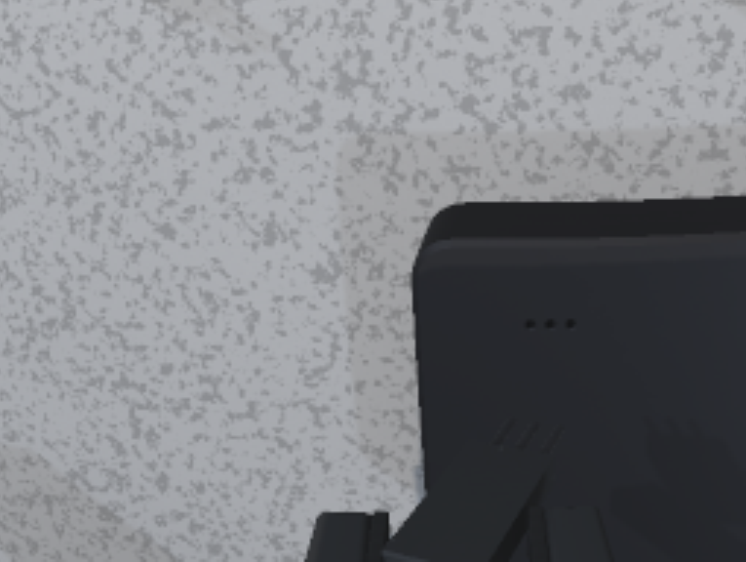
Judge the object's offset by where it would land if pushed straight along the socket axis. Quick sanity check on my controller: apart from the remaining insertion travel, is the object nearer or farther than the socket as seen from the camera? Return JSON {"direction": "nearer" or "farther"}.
{"direction": "nearer"}

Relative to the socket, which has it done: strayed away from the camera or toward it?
toward

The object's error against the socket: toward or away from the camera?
Toward

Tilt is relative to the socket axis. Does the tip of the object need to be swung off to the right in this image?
No.

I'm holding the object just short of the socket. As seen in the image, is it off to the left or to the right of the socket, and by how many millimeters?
To the left, 0.8 mm
